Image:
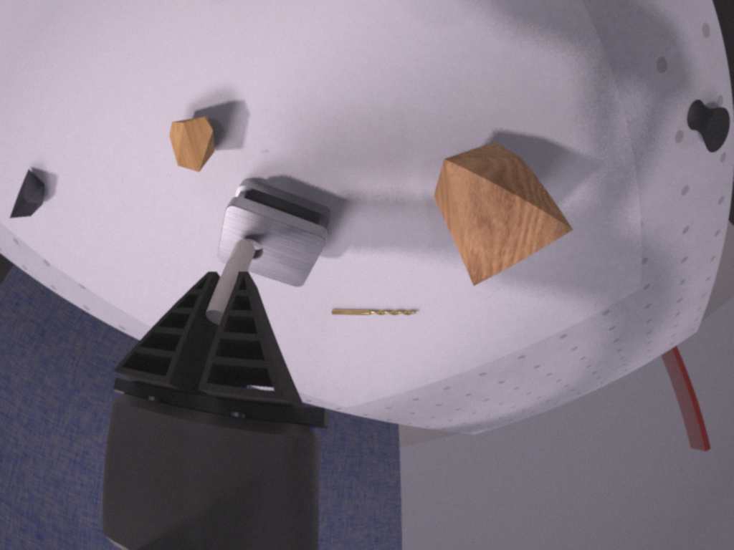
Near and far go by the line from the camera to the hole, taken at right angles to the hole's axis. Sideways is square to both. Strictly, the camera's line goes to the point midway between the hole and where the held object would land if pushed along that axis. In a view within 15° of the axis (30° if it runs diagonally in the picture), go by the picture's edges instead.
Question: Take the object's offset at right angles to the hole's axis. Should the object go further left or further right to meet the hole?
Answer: right
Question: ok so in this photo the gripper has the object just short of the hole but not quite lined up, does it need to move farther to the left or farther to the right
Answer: farther to the right
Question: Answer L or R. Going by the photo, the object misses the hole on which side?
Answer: L
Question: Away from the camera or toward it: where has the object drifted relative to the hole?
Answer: Toward it
